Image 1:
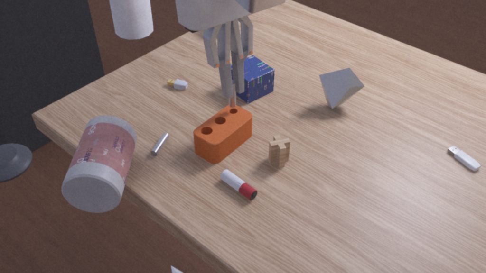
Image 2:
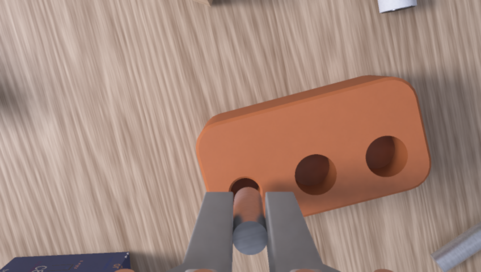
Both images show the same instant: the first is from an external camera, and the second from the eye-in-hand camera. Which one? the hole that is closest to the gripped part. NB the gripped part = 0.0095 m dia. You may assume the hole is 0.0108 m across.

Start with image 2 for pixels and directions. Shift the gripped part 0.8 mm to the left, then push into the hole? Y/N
Yes. It's already straight, so go ahead.
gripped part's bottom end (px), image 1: (232, 105)
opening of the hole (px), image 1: (233, 110)
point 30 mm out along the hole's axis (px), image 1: (233, 93)
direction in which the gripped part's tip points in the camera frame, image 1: [-0.01, 0.74, 0.67]
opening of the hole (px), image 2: (245, 193)
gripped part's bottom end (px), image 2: (248, 200)
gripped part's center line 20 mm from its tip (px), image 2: (249, 218)
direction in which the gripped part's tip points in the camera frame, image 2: [0.00, -0.14, 0.99]
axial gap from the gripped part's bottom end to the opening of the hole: 9.9 mm
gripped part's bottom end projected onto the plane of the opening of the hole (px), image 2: (247, 193)
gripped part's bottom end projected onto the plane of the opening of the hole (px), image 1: (232, 111)
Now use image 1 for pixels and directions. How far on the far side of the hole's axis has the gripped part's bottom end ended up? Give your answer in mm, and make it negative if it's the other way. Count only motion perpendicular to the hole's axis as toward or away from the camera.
-0.4
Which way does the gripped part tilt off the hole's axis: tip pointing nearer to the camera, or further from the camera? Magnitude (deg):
0.0°
